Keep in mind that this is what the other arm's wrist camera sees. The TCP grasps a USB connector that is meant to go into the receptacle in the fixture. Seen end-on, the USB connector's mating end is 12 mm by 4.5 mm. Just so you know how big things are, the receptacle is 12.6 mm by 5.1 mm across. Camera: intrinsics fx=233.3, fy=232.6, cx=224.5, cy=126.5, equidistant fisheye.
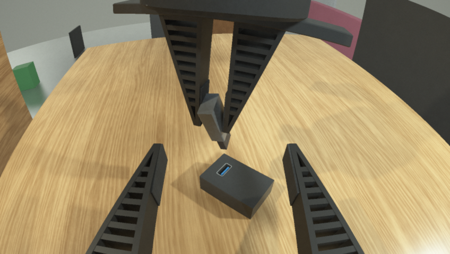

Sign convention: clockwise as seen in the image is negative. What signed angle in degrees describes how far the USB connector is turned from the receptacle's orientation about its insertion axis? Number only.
20
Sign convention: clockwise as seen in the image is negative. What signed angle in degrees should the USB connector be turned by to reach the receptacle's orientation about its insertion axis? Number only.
-20
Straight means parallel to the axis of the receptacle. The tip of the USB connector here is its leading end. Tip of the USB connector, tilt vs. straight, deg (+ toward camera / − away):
-13°
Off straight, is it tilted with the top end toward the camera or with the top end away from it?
Top toward
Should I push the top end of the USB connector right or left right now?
Right
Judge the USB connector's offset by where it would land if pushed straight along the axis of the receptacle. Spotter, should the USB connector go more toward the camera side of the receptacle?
No
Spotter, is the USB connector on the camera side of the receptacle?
Yes
